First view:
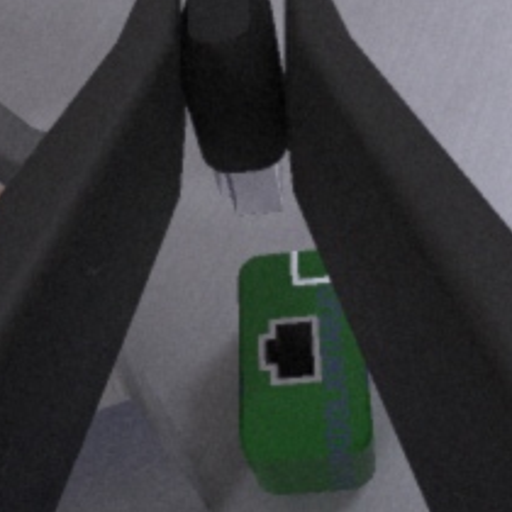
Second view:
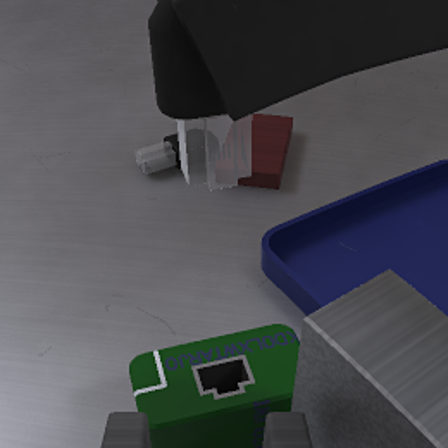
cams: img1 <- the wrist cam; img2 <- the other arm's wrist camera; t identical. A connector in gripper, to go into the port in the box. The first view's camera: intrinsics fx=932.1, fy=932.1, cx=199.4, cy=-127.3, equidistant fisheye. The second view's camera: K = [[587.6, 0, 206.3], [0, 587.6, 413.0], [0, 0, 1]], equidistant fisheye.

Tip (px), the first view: [259, 181]
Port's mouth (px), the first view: [294, 350]
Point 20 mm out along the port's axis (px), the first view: [284, 306]
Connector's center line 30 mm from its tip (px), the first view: [226, 42]
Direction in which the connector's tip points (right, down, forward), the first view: [0.17, 0.79, 0.58]
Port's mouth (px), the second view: [223, 374]
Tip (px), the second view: [215, 172]
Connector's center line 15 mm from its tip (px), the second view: [212, 101]
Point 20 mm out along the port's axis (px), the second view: [221, 323]
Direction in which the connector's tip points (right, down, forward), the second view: [0.04, 0.54, 0.84]
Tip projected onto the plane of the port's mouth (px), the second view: [223, 372]
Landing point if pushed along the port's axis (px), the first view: [298, 351]
